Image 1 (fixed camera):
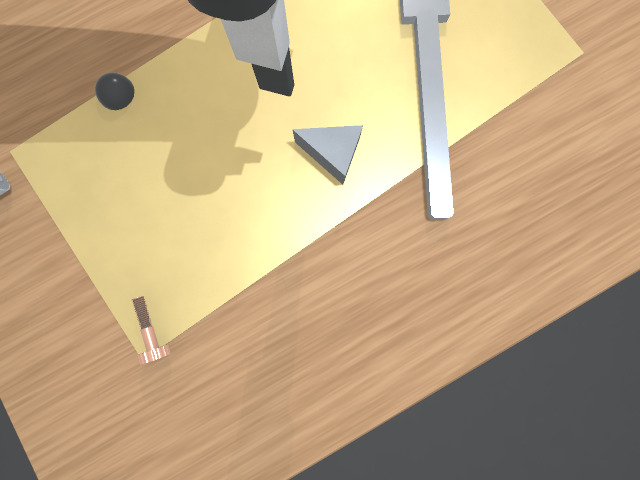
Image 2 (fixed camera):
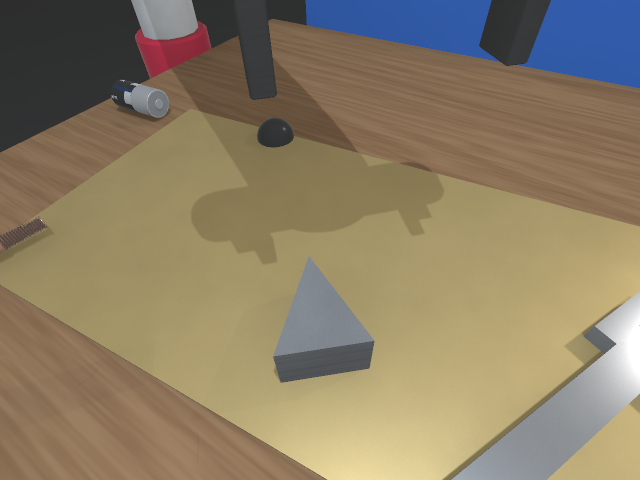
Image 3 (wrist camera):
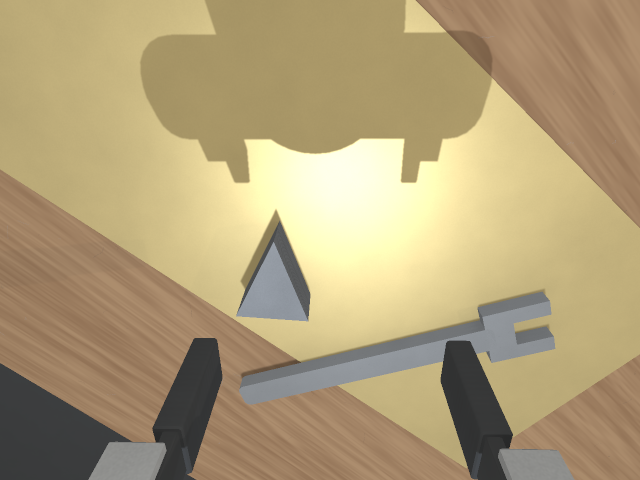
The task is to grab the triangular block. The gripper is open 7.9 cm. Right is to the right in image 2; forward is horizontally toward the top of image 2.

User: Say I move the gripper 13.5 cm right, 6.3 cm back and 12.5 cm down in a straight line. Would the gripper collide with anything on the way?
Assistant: Yes
